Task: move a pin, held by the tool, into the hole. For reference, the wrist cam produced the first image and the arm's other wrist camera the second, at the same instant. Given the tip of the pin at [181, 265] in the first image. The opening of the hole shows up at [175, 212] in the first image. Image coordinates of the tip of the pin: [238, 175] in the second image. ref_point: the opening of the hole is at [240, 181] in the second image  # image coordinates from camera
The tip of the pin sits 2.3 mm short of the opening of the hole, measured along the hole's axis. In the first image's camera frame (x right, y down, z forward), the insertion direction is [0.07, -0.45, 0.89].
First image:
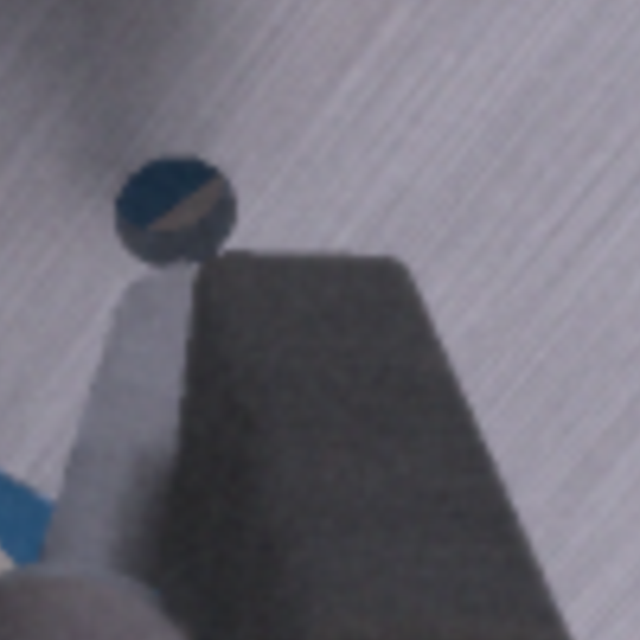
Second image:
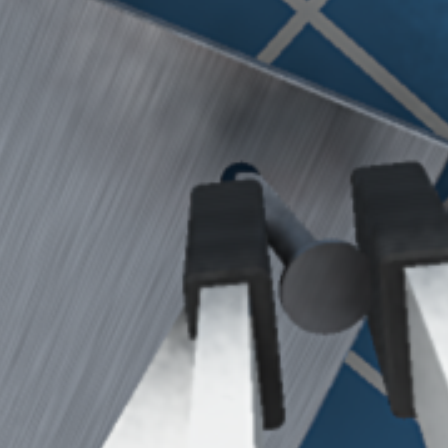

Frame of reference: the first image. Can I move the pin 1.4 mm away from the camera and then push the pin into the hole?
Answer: No. That move goes the wrong way. Swing the pin's rear end 10.8 degrees right and 5.2 degrees away from the camera, pivoting on its tip. Move the pin 1.4 mm toward the camera. Then push it straight in.

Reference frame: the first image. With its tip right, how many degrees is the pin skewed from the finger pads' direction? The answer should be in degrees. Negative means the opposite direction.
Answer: +11.9
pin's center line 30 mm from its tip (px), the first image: [98, 573]
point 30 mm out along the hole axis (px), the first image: [271, 535]
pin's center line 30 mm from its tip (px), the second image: [302, 255]
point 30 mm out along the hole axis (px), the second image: [243, 264]
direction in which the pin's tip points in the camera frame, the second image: [-0.13, -0.31, 0.94]
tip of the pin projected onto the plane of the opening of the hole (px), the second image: [238, 170]
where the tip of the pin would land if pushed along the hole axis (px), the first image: [175, 245]
